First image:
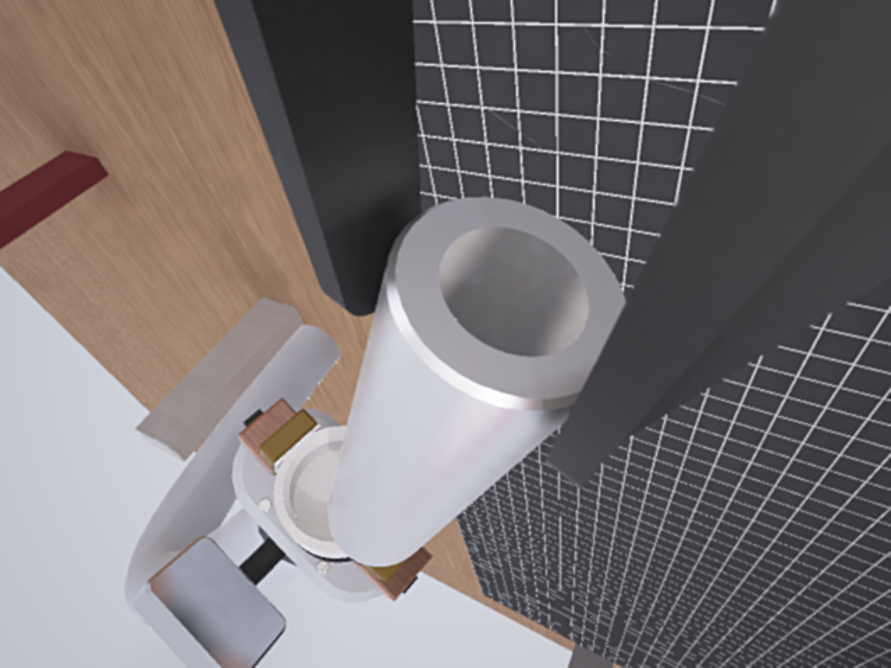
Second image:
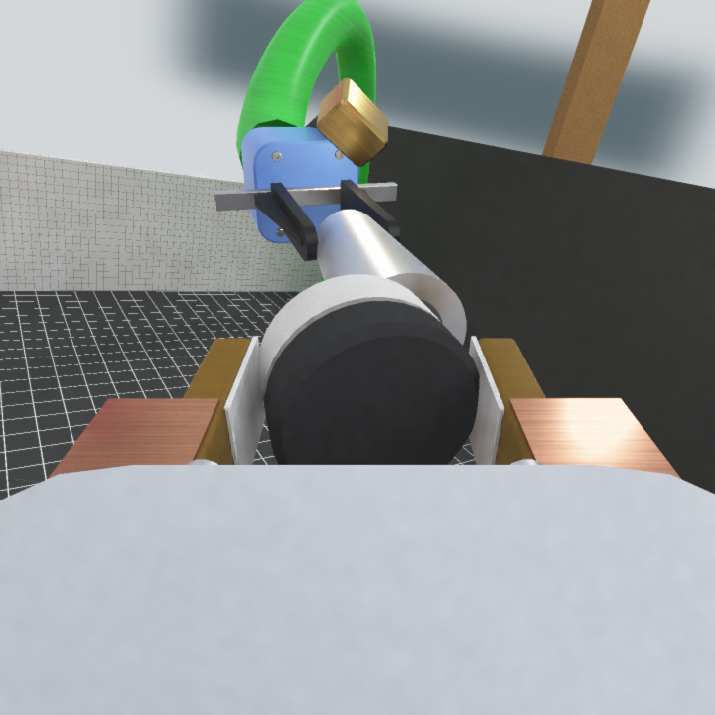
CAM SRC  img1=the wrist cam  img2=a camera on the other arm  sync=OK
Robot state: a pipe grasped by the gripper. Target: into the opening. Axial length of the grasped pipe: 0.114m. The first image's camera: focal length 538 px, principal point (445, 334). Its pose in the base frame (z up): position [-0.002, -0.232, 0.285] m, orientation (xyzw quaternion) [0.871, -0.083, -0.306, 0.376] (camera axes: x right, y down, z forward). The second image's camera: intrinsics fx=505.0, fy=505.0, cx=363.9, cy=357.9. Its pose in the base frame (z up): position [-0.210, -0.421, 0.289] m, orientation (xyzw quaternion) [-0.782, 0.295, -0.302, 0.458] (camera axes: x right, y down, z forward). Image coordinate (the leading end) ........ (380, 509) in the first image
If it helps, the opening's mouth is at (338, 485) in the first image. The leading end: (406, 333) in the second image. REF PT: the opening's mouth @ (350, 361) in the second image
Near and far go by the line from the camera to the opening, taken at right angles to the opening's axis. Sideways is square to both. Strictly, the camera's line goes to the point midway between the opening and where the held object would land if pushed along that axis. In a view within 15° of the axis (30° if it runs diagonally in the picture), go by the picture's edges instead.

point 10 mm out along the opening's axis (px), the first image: (335, 476)
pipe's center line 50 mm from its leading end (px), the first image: (413, 456)
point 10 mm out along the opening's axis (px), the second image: (340, 340)
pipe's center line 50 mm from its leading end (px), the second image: (372, 281)
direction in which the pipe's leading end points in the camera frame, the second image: [0.16, 0.40, -0.90]
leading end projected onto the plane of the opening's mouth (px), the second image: (425, 357)
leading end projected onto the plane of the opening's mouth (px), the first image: (381, 519)
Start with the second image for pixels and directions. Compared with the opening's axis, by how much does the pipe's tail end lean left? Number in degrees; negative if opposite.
-3
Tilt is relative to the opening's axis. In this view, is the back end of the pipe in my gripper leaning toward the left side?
No
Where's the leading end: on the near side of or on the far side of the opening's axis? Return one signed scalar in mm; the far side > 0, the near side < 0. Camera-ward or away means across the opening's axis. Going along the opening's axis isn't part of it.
10.2
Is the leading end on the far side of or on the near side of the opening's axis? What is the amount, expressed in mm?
far side, 10.2 mm
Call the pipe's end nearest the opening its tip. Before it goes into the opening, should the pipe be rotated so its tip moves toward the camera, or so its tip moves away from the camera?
It should be rotated so its tip moves away from the camera.
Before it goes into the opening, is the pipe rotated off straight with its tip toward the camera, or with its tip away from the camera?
It's rotated with its tip toward the camera.
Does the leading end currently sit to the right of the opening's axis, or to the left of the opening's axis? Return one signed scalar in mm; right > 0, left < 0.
14.6
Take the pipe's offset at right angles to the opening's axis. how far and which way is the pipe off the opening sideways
14.6 mm right
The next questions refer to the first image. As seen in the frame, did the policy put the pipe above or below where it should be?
Below
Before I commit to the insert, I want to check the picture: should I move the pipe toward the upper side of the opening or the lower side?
Move it toward the upper side in the picture.
